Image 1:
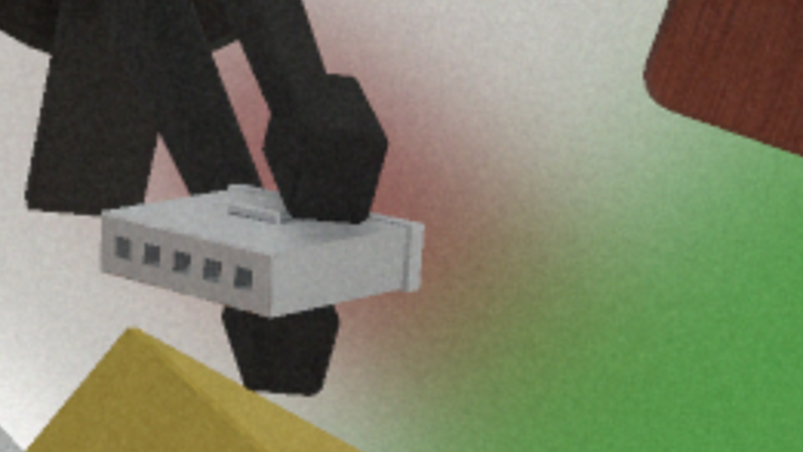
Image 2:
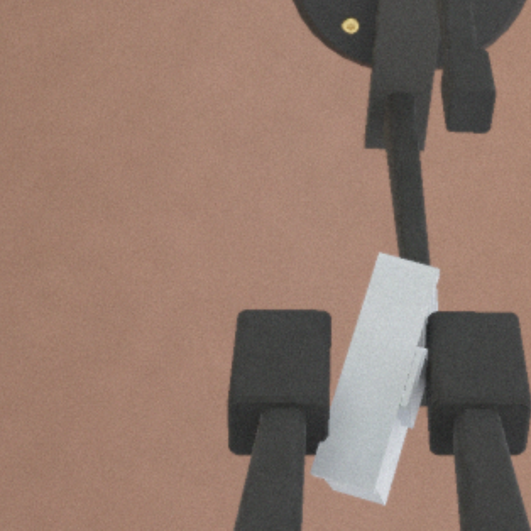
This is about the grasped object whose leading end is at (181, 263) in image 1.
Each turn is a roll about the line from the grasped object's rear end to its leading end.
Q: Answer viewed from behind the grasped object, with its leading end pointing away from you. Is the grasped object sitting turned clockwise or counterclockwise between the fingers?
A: Clockwise
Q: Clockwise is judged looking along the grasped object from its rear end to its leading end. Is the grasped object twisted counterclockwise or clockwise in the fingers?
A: Clockwise
